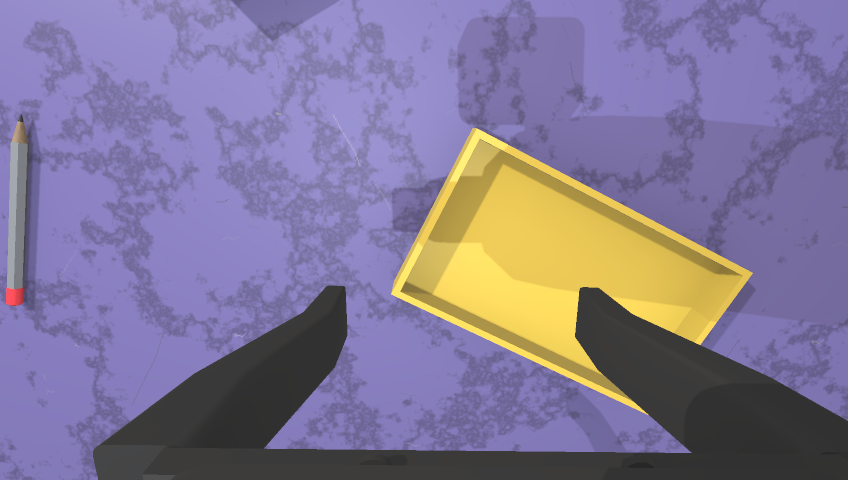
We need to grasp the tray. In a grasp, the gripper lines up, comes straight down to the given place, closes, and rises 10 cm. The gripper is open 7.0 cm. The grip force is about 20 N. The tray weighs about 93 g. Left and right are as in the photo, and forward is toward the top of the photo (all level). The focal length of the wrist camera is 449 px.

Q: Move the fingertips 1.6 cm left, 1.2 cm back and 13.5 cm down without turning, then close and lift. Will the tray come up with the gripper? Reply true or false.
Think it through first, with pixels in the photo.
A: Open fingertips: (361, 237) and (477, 238)
Their height above the table: 1.1 cm
Way in: clear.
The fingers overlap it by 1.2 cm from their tips.
Width at the pads: 1.1 cm
Once gripped, the pads press on it head-on.
Weight: about 93 g
Center of mass: (562, 274), 9.0 cm horizontally from the middle of where it's gripped
The pads can hold that.
Answer: true

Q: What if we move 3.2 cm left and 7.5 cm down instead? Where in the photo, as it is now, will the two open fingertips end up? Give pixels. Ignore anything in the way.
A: (307, 245) and (457, 246)

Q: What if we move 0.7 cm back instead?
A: (347, 334) and (574, 335)

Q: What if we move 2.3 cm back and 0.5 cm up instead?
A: (347, 387) and (575, 389)

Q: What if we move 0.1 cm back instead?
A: (346, 313) and (576, 314)

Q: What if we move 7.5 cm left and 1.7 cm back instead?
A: (111, 360) and (332, 362)

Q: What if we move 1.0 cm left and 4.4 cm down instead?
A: (340, 266) and (516, 267)

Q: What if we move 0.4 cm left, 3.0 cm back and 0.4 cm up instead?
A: (334, 406) and (558, 408)

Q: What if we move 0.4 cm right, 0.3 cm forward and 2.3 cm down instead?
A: (369, 278) and (568, 279)
